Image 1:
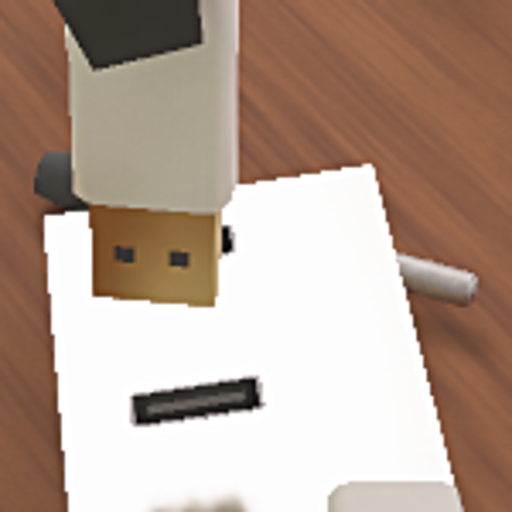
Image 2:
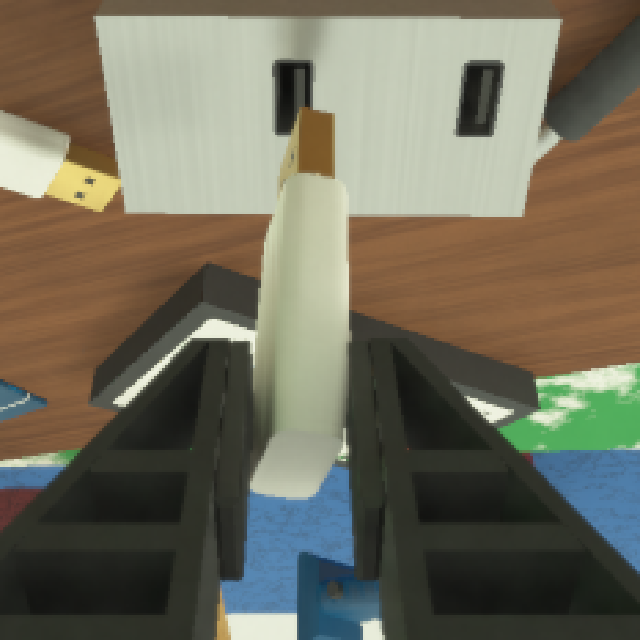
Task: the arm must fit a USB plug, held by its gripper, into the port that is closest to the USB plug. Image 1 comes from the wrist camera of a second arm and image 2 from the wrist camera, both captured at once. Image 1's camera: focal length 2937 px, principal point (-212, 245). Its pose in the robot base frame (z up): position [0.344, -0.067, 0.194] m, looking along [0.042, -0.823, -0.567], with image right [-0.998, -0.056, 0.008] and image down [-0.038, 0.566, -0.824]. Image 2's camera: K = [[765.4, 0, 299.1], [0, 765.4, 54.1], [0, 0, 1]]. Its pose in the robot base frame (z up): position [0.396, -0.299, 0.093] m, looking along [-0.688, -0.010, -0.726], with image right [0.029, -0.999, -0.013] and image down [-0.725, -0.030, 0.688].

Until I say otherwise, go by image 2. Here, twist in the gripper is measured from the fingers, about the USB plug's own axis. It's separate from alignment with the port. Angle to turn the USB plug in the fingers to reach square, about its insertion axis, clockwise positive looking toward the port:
-14°

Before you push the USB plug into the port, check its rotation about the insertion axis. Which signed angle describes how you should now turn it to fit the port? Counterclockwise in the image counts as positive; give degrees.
+14°

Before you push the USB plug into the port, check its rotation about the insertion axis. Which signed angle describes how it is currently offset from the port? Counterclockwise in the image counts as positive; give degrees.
-14°

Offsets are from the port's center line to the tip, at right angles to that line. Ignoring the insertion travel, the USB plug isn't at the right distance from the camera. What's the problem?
It's too close to the camera.

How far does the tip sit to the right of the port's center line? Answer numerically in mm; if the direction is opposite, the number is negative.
2

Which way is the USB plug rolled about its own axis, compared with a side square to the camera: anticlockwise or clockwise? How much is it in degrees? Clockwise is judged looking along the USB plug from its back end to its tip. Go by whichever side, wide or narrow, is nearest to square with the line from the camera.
Clockwise, 12°

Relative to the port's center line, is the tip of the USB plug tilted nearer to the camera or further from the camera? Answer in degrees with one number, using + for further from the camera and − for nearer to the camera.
-7

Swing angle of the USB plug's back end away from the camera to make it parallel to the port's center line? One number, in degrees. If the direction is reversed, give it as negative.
-7
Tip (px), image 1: (156, 290)
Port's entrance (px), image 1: (195, 402)
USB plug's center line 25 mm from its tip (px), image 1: (153, 73)
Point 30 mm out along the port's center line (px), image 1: (153, 151)
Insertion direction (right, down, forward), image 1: [0.21, 0.81, 0.55]
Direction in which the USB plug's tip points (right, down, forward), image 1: [0.08, 0.81, 0.58]
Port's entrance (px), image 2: (293, 99)
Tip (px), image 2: (306, 141)
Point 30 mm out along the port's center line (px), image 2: (287, 251)
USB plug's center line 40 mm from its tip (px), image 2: (294, 463)
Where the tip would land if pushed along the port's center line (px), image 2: (307, 87)
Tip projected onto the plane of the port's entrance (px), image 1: (173, 392)
